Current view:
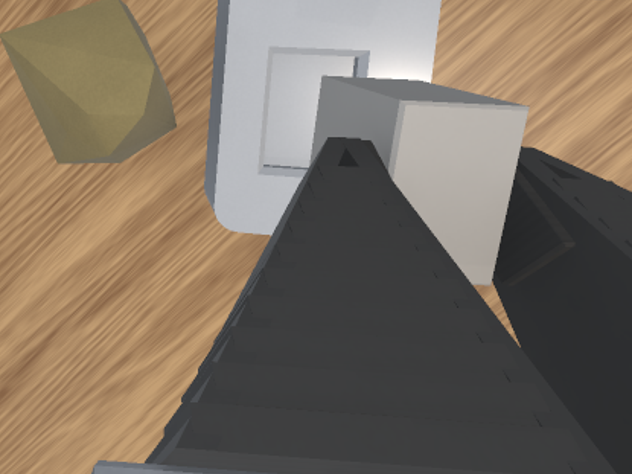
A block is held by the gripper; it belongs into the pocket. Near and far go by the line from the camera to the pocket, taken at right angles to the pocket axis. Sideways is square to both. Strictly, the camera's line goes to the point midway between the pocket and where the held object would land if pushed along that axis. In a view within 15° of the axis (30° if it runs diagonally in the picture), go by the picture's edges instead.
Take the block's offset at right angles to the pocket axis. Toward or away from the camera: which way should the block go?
Away from the camera

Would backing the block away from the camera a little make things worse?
No

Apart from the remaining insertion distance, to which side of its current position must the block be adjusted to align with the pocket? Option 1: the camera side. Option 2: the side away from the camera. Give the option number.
2

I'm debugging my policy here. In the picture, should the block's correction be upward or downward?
Upward

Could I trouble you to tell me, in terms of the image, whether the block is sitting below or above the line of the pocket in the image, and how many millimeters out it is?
Below, 2.5 mm

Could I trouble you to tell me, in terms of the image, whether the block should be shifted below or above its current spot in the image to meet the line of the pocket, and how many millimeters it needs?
Above, 2.5 mm

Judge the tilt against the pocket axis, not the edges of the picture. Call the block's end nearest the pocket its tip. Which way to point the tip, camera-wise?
Away from the camera.

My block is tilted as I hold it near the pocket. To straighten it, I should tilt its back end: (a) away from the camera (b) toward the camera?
b

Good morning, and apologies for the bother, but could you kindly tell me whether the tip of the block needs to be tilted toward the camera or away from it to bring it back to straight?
Away
